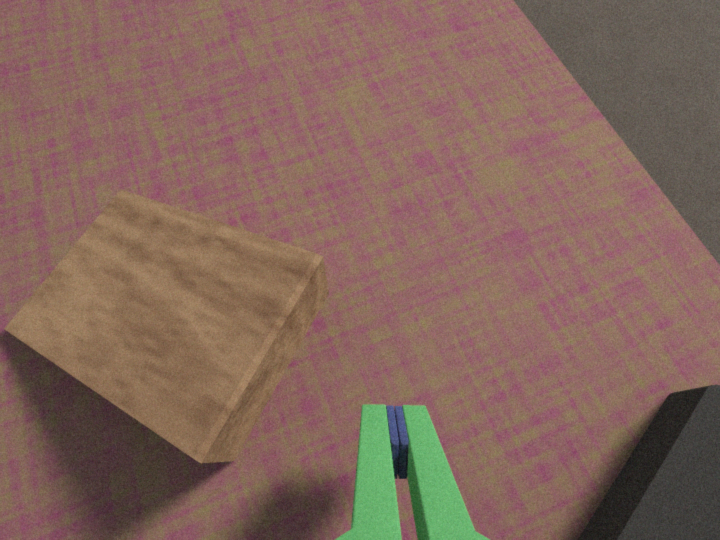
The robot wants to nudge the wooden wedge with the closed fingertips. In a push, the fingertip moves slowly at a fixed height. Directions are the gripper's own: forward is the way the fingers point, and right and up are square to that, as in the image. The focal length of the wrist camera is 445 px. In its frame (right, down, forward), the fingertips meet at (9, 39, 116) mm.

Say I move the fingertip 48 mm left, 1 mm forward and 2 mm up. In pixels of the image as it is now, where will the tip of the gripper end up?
(209, 407)

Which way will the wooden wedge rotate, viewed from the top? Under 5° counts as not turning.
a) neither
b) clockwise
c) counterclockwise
b
